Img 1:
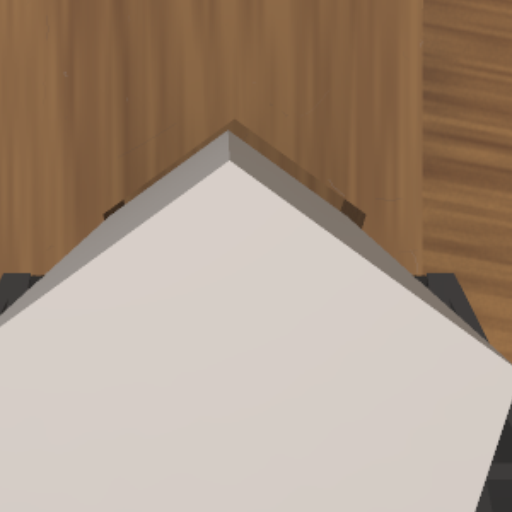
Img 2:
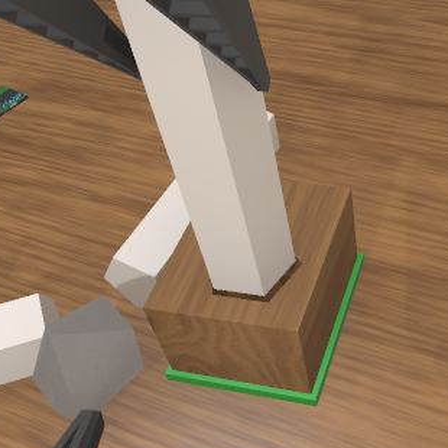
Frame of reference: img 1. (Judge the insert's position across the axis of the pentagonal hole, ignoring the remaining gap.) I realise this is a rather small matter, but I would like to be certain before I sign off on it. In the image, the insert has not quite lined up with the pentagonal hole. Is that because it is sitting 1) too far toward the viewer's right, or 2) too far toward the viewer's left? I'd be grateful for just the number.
2
